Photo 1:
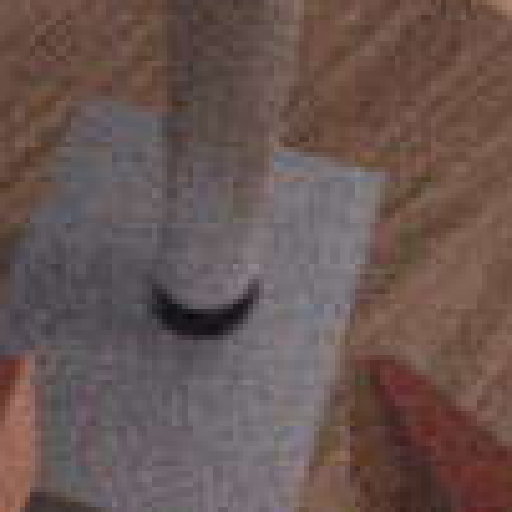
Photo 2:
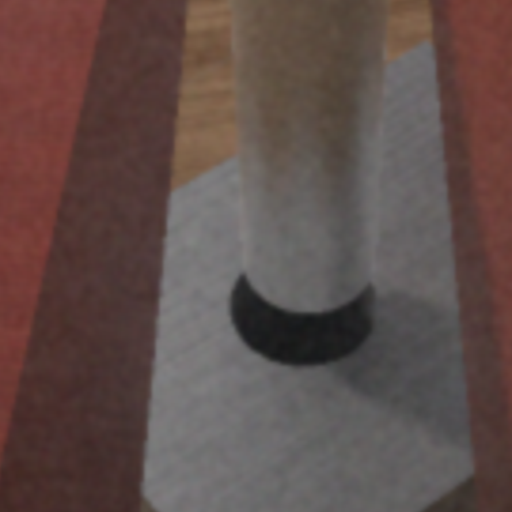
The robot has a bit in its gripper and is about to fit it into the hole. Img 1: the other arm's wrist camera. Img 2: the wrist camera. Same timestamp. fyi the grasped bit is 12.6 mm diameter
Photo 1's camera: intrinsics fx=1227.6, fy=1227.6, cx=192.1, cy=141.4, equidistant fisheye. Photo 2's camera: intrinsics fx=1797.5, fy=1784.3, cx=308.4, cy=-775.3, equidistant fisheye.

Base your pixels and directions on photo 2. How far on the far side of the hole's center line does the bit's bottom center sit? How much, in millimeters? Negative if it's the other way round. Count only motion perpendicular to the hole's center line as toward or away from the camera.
+1
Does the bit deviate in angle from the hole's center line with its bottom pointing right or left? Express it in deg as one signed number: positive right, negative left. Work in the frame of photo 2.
0
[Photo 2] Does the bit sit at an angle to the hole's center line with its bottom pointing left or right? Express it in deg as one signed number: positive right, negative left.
0
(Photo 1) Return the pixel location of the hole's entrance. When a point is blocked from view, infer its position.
(201, 289)
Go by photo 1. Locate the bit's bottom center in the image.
(204, 268)
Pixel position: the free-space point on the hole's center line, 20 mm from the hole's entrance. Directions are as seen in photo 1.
(209, 208)
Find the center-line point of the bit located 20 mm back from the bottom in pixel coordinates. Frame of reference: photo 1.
(213, 182)
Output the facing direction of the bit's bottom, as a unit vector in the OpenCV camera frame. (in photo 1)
[-0.04, 0.57, 0.82]
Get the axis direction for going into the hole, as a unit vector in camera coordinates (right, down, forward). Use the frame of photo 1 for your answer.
[-0.04, 0.57, 0.82]
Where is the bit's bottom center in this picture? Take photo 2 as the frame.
(309, 265)
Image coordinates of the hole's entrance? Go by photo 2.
(303, 305)
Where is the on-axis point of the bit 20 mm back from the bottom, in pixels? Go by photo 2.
(309, 152)
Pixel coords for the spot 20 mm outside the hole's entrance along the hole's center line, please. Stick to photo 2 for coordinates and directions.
(304, 201)
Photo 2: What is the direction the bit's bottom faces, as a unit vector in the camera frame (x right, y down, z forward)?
[0.00, 0.90, 0.43]
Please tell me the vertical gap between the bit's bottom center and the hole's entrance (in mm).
7
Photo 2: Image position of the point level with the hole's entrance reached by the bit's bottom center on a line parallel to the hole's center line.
(308, 299)
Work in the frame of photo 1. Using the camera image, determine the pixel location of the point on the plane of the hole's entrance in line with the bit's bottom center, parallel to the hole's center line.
(201, 295)
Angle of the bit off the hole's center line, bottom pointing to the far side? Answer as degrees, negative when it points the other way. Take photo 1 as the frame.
0
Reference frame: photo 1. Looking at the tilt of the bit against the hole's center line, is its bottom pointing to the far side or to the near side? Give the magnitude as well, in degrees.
0°
